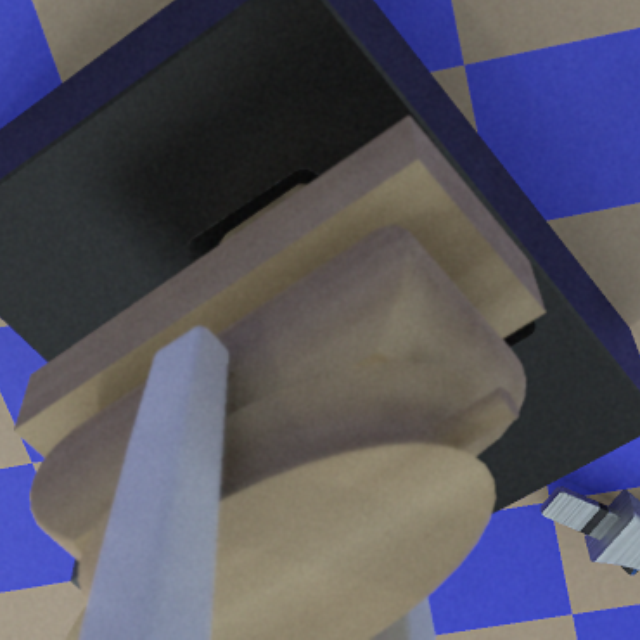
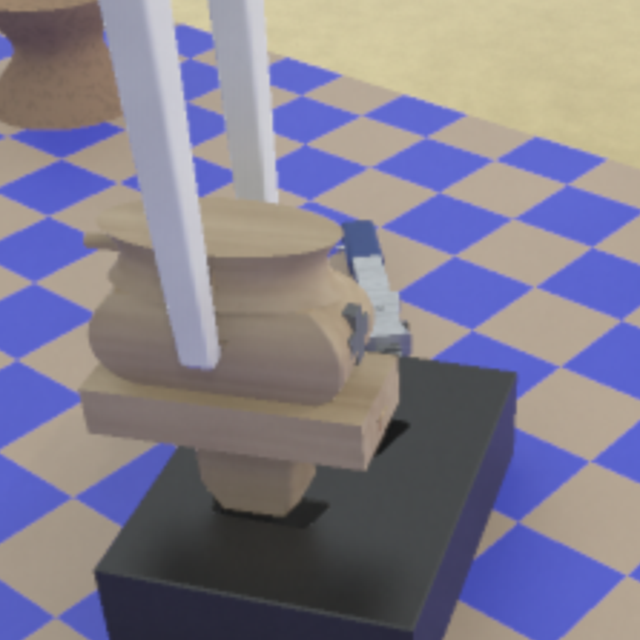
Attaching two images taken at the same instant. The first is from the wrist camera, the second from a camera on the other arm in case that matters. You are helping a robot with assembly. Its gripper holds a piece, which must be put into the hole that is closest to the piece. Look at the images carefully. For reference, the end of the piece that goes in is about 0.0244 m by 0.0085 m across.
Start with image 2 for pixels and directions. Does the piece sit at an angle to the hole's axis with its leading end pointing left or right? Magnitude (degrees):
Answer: Right, 1°
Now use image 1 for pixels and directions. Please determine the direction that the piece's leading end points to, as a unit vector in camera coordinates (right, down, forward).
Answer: [0.00, -0.45, 0.89]
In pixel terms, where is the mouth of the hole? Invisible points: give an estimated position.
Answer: (264, 229)
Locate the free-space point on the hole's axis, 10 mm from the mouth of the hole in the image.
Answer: (261, 271)
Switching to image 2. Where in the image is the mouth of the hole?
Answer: (266, 506)
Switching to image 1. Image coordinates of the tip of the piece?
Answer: (275, 223)
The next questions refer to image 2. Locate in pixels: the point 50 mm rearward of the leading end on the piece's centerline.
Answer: (226, 291)
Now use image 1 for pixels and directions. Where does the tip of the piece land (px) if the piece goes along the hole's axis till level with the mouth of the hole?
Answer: (275, 222)
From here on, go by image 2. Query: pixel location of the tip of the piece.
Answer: (257, 503)
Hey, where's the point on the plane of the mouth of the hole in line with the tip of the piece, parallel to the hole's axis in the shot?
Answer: (257, 504)
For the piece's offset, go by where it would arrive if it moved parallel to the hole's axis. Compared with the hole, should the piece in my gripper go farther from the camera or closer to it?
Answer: It should go closer to the camera.
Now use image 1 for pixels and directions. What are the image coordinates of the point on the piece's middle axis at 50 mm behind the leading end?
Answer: (270, 484)
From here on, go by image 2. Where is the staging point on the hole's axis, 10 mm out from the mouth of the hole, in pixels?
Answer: (262, 468)
